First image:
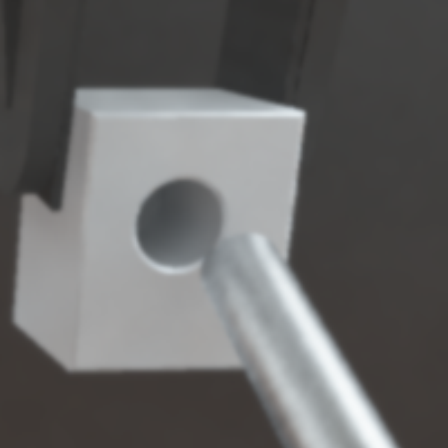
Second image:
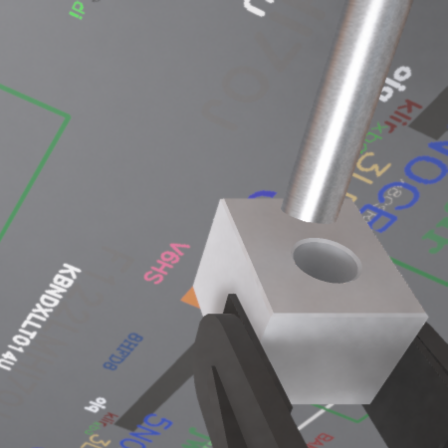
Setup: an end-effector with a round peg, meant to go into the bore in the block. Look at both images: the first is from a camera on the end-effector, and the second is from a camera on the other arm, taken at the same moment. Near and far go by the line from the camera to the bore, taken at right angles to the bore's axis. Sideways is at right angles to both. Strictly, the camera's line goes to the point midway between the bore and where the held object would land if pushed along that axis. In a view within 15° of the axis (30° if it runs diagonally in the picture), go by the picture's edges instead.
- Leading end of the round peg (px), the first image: (239, 267)
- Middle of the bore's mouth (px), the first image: (180, 224)
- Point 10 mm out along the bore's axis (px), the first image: (228, 248)
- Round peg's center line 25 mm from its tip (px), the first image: (337, 444)
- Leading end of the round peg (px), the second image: (308, 213)
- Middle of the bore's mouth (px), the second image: (326, 259)
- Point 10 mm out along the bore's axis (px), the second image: (356, 198)
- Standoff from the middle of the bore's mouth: 5.5 mm
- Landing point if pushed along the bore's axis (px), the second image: (294, 246)
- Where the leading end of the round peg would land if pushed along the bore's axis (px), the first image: (213, 254)
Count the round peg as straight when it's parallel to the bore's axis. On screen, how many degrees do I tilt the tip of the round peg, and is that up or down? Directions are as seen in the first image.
18°, down
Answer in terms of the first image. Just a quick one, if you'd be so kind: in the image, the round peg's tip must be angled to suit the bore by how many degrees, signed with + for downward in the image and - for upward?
+18°
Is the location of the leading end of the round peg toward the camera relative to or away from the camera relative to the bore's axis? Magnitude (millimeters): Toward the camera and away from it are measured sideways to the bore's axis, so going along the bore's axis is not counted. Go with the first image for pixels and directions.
Away, 4.0 mm
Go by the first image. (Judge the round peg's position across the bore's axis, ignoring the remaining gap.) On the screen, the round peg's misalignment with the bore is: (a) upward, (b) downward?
(b) downward
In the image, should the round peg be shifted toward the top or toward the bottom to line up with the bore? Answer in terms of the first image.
Toward the top
